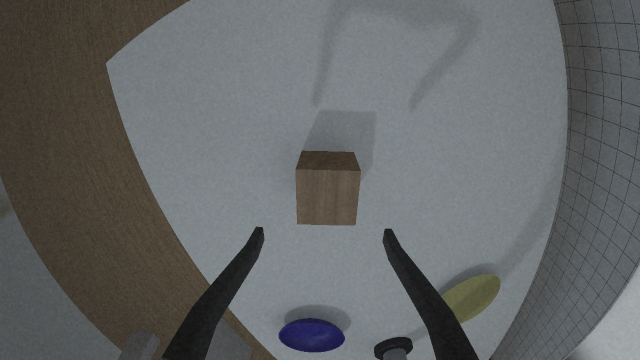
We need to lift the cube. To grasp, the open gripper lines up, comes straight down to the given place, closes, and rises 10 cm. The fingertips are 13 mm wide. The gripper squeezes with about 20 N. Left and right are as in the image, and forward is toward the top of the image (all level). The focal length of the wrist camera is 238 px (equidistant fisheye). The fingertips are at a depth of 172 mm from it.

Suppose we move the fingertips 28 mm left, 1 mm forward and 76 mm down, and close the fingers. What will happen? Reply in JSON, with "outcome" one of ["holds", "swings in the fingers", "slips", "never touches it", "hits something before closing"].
{"outcome": "hits something before closing"}

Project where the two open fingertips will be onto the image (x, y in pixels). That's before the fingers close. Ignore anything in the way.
[254, 188] and [340, 190]
